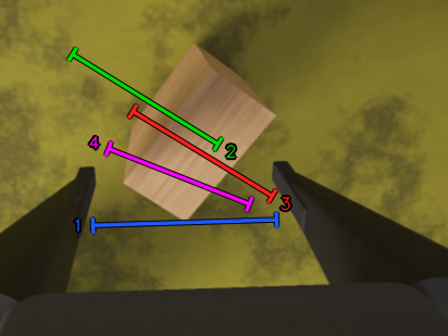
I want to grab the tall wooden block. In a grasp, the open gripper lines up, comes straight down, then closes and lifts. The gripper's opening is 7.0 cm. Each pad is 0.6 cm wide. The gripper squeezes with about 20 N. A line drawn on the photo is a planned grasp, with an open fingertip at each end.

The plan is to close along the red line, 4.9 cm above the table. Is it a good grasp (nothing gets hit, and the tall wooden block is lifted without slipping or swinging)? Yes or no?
Yes
